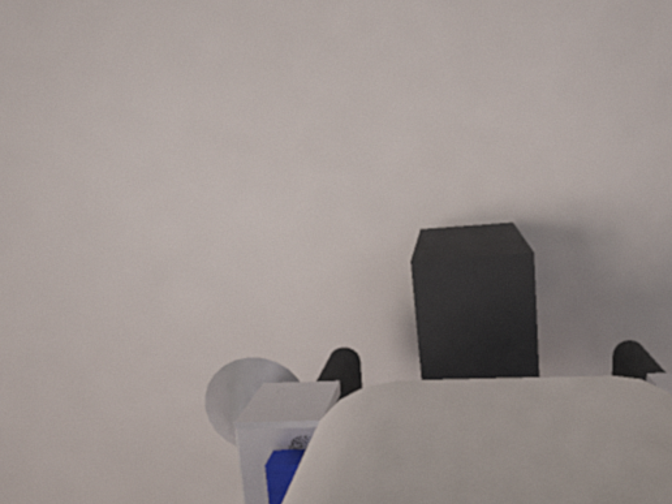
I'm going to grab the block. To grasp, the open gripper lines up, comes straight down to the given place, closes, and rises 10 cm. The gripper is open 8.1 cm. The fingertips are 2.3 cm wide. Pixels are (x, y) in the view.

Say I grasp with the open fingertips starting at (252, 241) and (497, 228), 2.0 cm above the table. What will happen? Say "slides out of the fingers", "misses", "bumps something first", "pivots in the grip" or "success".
bumps something first
